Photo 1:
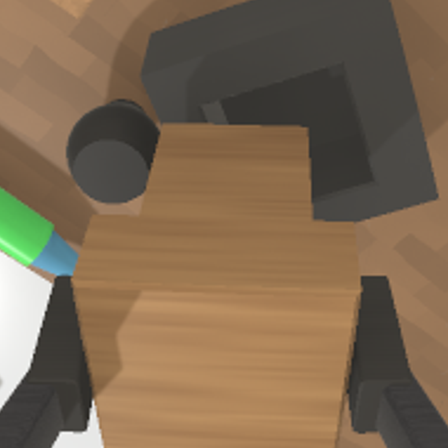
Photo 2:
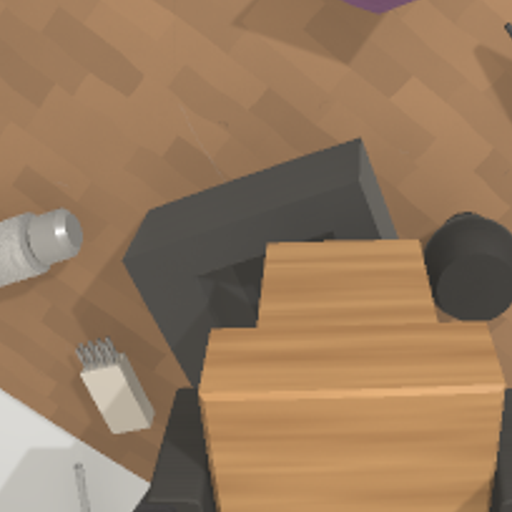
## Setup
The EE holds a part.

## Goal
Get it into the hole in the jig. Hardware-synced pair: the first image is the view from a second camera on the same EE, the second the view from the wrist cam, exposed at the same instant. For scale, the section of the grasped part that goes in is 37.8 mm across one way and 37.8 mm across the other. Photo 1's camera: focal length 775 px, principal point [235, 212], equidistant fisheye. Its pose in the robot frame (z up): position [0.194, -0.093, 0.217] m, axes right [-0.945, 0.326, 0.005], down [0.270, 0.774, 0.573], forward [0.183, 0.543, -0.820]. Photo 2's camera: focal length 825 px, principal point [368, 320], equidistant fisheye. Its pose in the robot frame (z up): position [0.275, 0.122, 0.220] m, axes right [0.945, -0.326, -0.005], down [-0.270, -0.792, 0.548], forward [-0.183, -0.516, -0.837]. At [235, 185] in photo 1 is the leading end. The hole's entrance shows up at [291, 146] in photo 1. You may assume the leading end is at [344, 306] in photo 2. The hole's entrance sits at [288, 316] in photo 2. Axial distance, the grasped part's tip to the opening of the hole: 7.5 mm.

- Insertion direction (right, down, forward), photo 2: [0.01, -0.55, 0.84]
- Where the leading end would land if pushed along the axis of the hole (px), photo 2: [345, 291]
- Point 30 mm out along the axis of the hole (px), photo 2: [278, 383]

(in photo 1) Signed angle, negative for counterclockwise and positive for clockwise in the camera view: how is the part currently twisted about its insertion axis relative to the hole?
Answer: 19°
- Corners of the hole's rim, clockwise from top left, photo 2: [195, 278], [330, 235], [378, 352], [252, 387]
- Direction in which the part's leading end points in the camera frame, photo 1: [0.05, -0.59, 0.81]
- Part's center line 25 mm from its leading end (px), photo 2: [347, 361]

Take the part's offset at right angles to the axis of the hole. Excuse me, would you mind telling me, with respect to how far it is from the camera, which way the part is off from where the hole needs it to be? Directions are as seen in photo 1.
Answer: Too far from the camera

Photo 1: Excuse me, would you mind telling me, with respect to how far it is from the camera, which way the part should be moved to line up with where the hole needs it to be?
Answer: Nearer the camera
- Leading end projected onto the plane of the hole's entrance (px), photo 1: [234, 170]
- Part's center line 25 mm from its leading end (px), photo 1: [229, 241]

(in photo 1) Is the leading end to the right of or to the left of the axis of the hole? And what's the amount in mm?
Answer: 16 mm left

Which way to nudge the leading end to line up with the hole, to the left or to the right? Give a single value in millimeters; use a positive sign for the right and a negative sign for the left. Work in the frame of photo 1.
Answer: +16
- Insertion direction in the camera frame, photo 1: [-0.01, -0.57, 0.82]
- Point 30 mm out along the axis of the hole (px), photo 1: [299, 207]
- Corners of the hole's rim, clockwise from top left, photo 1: [201, 107], [340, 65], [375, 182], [247, 219]

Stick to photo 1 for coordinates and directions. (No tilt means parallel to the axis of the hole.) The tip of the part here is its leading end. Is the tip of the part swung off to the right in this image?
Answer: Yes.

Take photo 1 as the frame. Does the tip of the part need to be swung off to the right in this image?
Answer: No.

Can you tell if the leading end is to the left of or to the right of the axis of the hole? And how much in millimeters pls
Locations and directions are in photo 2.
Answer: 14 mm right

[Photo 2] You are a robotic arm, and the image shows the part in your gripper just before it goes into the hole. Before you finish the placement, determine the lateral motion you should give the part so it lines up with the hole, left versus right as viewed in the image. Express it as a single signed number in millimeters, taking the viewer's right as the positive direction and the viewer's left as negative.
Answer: -14 mm
